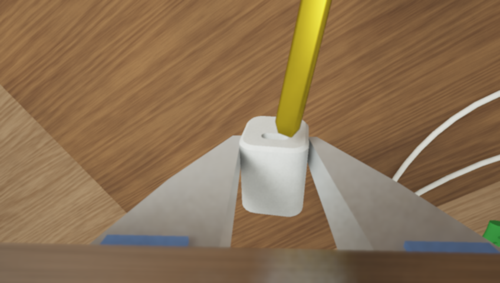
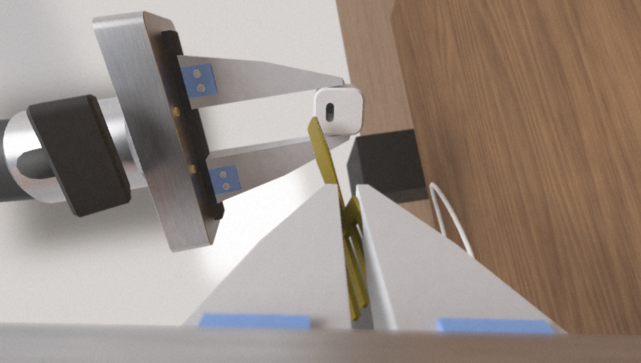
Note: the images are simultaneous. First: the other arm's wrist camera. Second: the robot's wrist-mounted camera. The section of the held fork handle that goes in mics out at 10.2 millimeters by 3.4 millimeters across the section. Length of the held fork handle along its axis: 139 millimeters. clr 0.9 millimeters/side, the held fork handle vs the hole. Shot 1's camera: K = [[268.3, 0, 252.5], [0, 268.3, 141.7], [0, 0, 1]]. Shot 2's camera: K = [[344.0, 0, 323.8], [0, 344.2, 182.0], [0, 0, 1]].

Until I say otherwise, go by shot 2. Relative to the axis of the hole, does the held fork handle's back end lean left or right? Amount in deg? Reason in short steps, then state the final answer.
Leading end at (311, 121)
50 mm back along its center line: (323, 156)
If it were straight, that would be at (307, 140)
The difference has a component of 15.6 px right
At about 2.07 px/mm, that's 15.6 / 2.07 = 7.5 mm
Its back end leans asin(7.5 / 50) = 9° that way, so its leading end points left
=> 9° right
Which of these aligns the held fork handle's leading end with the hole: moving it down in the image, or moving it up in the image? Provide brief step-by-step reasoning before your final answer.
Leading end at (311, 121), hole at (330, 112)
Gap along the axis ≈ 7.1 mm
Pushed straight in, it lands at (312, 119)
Its miss has a component of 7.4 px down in the image
Scale that way ≈ 1.6 px/mm
Offset = 7.4 / 1.6 = 4.6 mm
=> up
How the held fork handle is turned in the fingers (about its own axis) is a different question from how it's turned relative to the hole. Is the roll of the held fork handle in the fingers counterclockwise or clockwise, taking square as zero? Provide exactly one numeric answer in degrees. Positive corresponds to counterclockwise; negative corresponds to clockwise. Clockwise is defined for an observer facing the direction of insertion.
-25
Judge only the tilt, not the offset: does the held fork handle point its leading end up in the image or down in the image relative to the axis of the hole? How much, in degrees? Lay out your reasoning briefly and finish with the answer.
Leading end at (311, 121)
50 mm back along its center line: (323, 156)
If it were straight, that would be at (307, 140)
The difference has a component of 16.3 px down in the image
At about 2.02 px/mm, that's 16.3 / 2.02 = 8.1 mm
Its back end leans asin(8.1 / 50) = 9° that way, so its leading end points up in the image
=> 9° up
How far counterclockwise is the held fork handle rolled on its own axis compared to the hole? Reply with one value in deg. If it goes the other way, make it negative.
-24
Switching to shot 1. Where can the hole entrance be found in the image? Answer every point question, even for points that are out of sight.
(274, 136)
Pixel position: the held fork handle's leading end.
(284, 134)
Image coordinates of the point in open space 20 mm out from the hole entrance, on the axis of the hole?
(276, 92)
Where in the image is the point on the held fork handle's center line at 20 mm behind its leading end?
(296, 82)
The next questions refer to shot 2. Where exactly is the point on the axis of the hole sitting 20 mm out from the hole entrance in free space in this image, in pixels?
(330, 117)
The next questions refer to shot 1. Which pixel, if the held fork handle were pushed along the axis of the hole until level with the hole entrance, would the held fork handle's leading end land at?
(284, 150)
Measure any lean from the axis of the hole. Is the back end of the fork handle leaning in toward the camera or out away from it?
away
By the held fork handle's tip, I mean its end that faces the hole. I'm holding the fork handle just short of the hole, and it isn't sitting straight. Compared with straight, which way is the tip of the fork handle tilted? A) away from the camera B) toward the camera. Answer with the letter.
B
